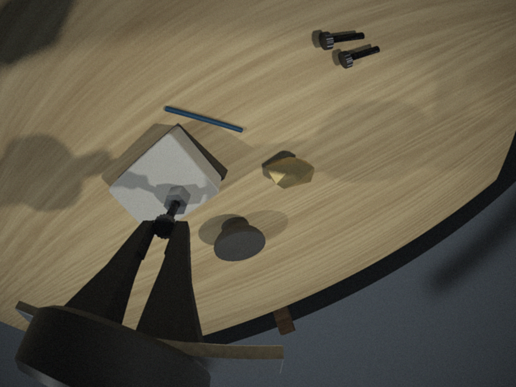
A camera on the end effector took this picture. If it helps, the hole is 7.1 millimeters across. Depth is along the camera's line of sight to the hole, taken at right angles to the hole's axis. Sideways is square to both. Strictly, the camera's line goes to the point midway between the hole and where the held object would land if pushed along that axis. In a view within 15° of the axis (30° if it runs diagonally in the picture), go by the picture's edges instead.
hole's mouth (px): [175, 205]
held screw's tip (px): [174, 206]
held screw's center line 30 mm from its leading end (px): [165, 224]
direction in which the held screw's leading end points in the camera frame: [-0.13, -0.30, 0.94]
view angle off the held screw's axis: 23.3 degrees
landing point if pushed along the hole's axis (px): [175, 205]
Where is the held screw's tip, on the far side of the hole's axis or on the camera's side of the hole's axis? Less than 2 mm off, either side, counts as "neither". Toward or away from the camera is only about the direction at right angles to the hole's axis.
neither
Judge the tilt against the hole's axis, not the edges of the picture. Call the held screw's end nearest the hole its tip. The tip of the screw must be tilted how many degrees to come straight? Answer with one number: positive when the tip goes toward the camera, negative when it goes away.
+10.6°
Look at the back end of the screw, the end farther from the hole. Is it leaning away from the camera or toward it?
Toward it
